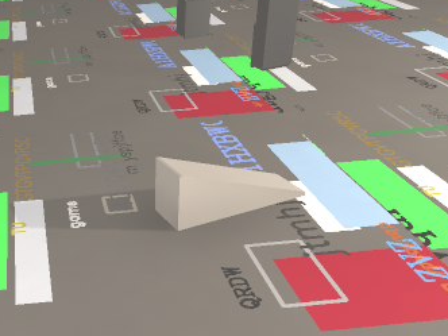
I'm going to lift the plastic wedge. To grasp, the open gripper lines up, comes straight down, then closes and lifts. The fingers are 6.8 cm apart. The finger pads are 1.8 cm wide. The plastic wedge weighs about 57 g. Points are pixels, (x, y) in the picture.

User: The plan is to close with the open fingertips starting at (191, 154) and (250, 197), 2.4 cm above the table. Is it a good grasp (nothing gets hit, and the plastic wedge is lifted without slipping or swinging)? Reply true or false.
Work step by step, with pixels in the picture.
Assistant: Way in: clear.
The fingers overlap it by 0.5 cm from their tips.
Width at the pads: 2.8 cm
Once gripped, the pads press on it head-on.
Weight: about 57 g
Center of mass: (213, 190), 0.1 cm horizontally from the middle of where it's gripped
The pads can hold that.
Answer: true
